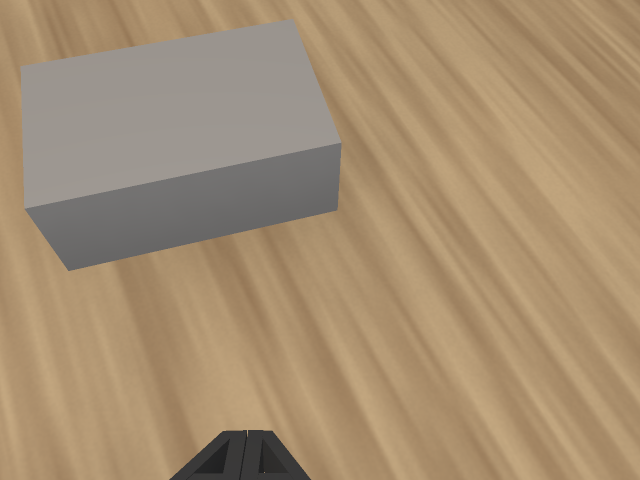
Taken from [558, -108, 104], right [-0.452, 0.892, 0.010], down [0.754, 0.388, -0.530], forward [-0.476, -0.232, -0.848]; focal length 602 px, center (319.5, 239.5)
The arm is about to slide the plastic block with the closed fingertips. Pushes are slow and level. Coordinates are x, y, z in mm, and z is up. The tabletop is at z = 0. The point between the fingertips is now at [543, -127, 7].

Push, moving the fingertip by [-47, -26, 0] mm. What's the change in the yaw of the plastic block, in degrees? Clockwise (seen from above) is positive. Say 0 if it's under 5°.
-16

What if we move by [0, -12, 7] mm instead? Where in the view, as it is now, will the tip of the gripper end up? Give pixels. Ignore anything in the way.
[174, 399]

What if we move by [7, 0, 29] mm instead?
[190, 442]
